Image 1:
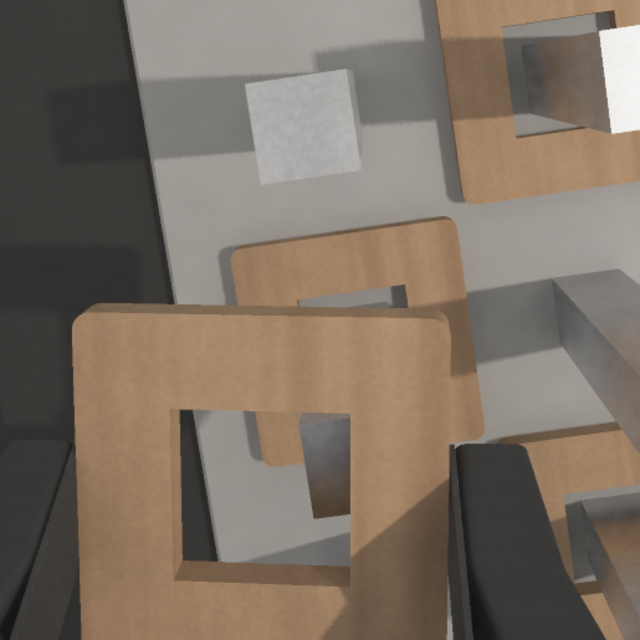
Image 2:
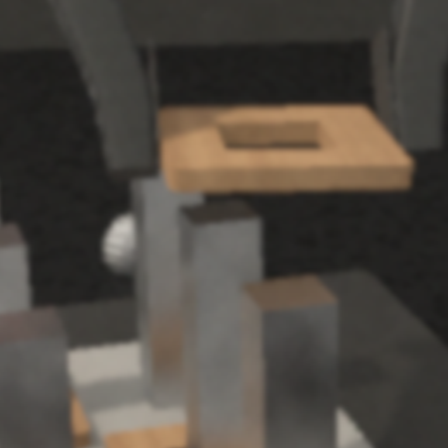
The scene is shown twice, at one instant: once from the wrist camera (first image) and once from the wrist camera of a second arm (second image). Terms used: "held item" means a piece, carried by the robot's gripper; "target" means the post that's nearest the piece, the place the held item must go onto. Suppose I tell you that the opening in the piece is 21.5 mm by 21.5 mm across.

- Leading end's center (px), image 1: [266, 481]
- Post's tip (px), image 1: [355, 465]
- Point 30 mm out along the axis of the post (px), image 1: [351, 586]
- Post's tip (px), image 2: [218, 212]
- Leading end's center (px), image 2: [273, 158]
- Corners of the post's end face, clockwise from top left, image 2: [177, 206], [241, 198], [260, 218], [193, 226]
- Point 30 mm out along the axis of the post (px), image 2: [214, 63]
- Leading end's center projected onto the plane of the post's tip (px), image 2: [274, 213]
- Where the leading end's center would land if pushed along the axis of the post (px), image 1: [275, 444]
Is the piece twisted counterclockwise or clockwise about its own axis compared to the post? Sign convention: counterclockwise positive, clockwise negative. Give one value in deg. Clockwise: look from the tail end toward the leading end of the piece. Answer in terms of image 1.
-9
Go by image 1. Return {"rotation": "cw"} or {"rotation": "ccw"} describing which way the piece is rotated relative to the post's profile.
{"rotation": "cw"}
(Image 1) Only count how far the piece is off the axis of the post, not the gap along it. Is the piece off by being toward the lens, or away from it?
Toward the lens, 1.4 mm.
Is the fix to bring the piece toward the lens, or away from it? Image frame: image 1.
Away from the lens, 1.4 mm.
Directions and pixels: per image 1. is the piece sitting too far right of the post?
no
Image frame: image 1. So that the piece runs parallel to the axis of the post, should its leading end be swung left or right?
Left
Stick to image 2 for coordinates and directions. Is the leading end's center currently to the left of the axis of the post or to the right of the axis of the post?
Right
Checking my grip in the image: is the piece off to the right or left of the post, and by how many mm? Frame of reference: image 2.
Right, 11.1 mm
